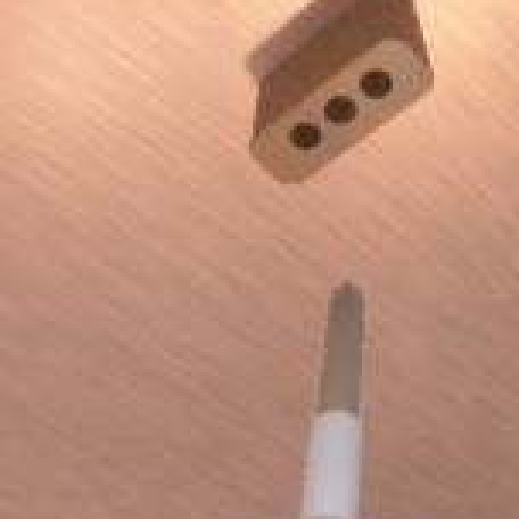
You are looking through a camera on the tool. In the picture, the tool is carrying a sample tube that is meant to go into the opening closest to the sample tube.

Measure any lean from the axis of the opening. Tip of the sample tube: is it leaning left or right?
Right.
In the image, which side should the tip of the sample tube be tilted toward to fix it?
Left
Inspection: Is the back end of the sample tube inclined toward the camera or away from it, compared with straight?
The back end is inclined 8° toward the camera.
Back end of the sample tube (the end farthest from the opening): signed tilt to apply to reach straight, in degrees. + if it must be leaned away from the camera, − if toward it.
8°
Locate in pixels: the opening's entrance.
(340, 110)
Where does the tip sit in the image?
(349, 283)
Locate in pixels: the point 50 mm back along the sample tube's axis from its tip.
(335, 442)
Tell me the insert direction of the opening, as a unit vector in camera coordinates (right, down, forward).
[0.00, -0.74, 0.67]
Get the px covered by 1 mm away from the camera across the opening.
3.0
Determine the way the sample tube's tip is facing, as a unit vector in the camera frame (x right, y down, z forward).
[0.07, -0.65, 0.76]
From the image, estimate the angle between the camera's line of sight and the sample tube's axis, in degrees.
32°
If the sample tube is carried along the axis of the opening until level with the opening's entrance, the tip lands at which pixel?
(343, 115)
